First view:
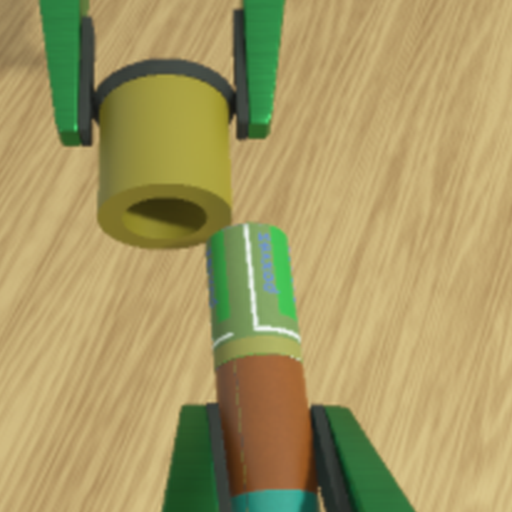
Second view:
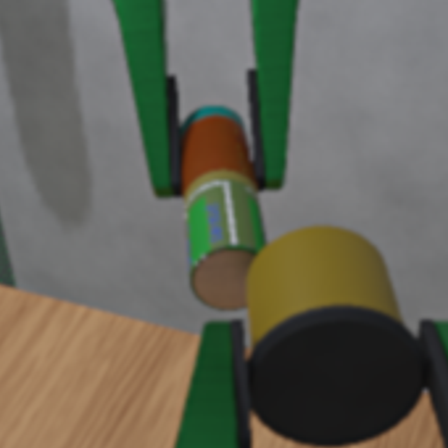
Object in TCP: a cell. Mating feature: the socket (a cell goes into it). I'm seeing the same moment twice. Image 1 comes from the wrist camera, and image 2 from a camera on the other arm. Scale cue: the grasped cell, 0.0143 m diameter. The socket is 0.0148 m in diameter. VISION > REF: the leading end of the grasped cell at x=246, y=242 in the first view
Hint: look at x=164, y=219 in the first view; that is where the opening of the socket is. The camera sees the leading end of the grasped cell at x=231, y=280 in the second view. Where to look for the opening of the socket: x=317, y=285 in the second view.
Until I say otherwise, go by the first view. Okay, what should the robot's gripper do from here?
Tilt the cell's rear end 2° left and 2° to the far side, pivoting on its tip. Move the cell 14 mm left and 2 mm to the near side. Then slide it straight in.
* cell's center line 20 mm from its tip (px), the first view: x=256, y=348
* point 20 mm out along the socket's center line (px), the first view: x=165, y=325
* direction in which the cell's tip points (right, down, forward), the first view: [-0.03, -0.90, 0.44]
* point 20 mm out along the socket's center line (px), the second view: x=305, y=220
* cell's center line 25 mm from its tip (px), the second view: x=221, y=199
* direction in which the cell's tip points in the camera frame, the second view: [0.04, 0.58, -0.81]
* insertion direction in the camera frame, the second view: [0.00, 0.55, -0.84]
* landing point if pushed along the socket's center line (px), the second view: x=232, y=294
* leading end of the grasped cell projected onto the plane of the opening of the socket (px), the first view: x=245, y=221

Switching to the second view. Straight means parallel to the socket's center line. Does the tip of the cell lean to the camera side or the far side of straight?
It leans to the far side, by 3°.

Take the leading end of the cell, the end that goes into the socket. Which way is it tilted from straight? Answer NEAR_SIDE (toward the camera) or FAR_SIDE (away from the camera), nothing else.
FAR_SIDE
